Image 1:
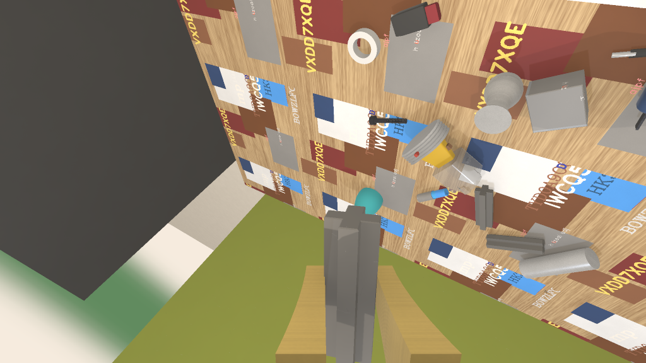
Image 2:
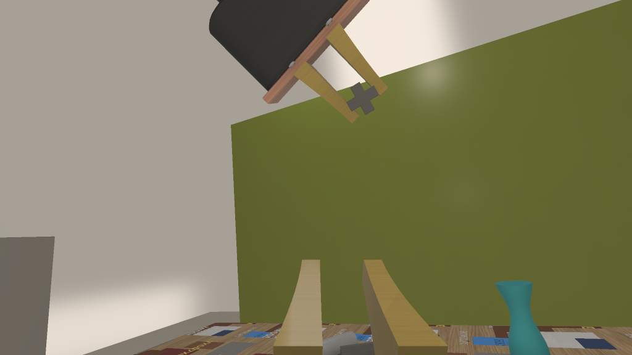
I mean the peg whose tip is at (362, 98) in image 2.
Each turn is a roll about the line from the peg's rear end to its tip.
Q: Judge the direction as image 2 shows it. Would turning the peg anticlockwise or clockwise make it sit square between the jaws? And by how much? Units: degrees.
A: Anticlockwise, 14 deg

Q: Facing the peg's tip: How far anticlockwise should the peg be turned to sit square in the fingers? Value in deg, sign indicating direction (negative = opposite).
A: 14

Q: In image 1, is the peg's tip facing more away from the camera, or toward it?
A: Toward

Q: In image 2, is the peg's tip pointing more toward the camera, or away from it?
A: Toward

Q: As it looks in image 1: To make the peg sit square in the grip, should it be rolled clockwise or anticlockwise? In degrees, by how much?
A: Anticlockwise, 14 deg

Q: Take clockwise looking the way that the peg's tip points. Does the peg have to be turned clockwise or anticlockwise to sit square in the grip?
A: Clockwise
